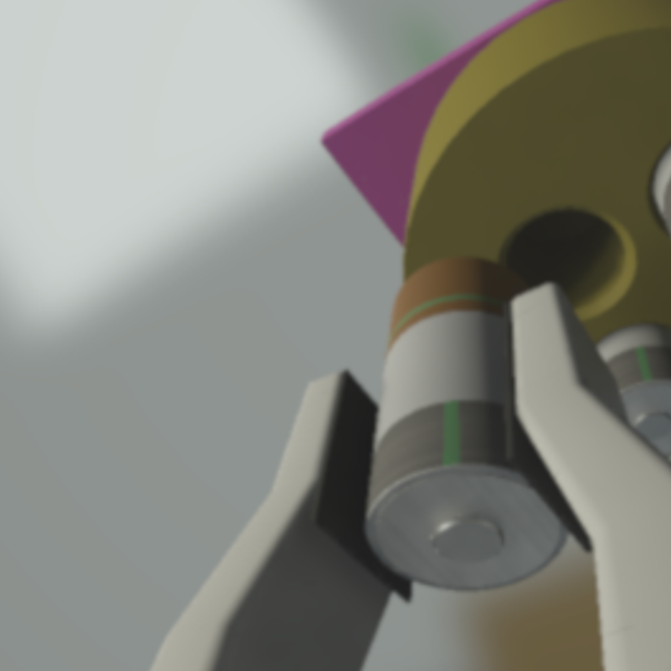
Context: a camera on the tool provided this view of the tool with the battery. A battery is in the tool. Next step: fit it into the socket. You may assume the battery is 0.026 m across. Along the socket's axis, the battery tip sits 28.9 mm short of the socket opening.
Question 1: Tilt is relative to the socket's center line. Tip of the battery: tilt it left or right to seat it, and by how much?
Right by 1.7°
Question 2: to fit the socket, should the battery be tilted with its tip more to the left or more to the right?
right
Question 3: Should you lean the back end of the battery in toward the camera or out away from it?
away
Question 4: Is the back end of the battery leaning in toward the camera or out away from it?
toward
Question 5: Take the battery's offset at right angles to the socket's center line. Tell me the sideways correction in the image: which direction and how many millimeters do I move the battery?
Right, 20.7 mm
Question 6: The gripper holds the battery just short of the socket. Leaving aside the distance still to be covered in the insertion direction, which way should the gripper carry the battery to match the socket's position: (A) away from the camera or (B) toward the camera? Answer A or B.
A
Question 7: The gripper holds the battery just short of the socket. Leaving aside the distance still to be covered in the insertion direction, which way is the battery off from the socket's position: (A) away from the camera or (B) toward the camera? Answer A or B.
B
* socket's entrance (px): (566, 267)
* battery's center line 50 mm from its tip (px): (468, 536)
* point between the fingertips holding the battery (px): (460, 387)
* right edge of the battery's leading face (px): (537, 311)
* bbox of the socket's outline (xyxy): [506, 214, 626, 315]
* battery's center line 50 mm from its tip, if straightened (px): (458, 546)
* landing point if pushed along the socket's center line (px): (467, 235)
